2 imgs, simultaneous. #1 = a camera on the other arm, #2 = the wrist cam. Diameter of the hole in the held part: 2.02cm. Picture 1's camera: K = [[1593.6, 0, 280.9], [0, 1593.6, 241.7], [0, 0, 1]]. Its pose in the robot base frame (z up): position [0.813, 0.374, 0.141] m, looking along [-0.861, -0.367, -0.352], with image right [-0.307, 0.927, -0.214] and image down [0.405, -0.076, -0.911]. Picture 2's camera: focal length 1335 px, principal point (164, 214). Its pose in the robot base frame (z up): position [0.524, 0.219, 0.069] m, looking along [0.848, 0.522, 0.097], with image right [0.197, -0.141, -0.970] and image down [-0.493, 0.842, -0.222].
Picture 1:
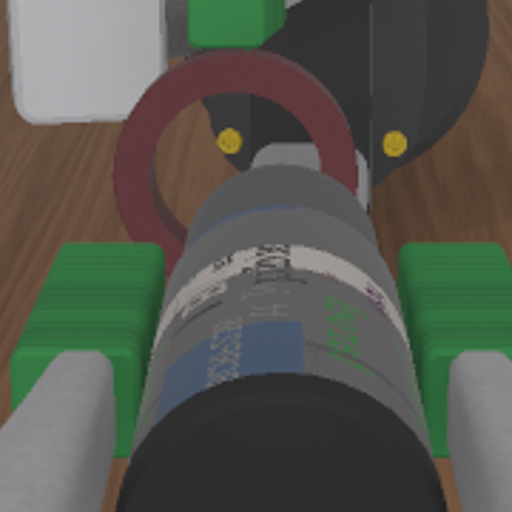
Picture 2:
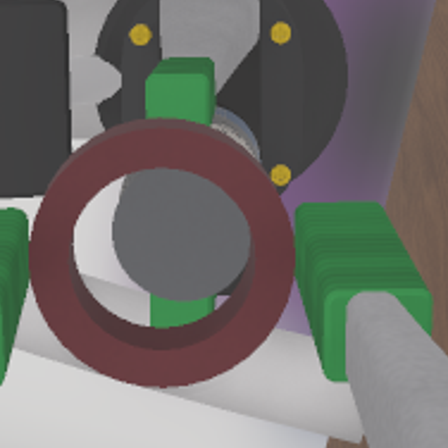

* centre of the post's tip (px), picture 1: (281, 257)
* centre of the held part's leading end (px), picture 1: (235, 178)
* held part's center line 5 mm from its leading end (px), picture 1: (236, 170)
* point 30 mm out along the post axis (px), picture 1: (281, 180)
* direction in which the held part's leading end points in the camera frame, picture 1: [0.00, 0.22, -0.98]
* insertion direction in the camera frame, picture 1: [0.00, 0.29, -0.96]
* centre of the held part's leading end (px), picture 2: (161, 242)
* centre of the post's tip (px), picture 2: (182, 233)
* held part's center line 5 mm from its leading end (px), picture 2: (161, 252)
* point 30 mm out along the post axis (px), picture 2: (166, 290)
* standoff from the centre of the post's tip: 29.1 mm
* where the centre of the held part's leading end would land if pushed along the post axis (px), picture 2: (177, 194)
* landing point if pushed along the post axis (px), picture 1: (227, 252)
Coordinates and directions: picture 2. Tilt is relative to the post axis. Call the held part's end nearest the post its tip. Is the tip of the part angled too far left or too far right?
Too far left
